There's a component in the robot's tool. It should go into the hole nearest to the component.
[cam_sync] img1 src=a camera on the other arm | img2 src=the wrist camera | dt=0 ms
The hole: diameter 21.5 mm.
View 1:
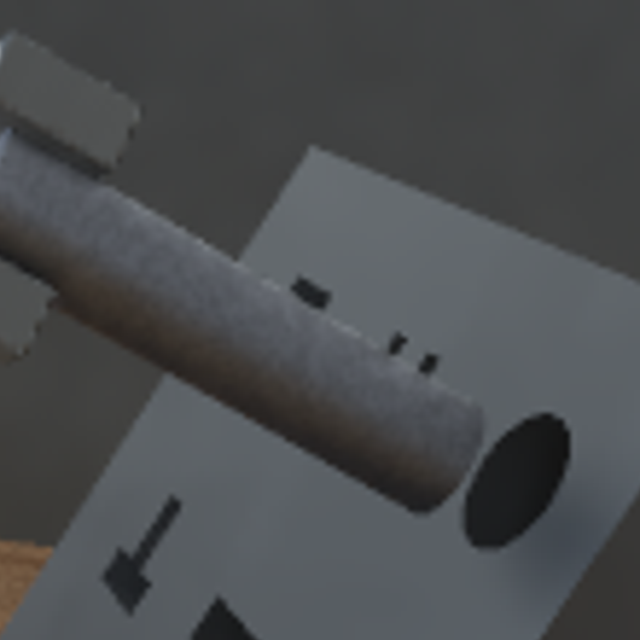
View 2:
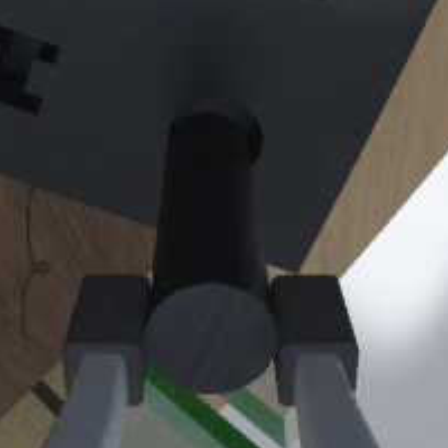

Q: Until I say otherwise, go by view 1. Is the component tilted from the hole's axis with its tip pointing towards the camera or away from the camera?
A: towards
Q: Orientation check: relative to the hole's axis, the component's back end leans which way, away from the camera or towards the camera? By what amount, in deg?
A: away, 6.4°
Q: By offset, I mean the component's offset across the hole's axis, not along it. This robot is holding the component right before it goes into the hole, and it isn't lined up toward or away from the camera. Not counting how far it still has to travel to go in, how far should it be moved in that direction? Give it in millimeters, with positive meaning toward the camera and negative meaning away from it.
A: +2 mm
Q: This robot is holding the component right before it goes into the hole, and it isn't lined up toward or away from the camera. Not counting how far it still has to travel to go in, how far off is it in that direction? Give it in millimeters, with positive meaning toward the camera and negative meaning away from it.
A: -2 mm
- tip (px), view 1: [446, 460]
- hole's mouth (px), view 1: [515, 481]
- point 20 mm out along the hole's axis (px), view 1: [406, 412]
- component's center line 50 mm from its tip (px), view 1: [139, 281]
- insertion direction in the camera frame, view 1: [0.80, 0.47, 0.38]
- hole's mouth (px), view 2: [215, 140]
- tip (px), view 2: [206, 151]
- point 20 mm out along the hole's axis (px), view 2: [216, 183]
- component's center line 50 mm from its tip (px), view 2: [209, 257]
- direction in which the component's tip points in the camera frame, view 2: [-0.01, -0.31, 0.95]
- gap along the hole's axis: 10 mm
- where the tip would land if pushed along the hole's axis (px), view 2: [207, 131]
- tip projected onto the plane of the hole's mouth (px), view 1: [500, 493]
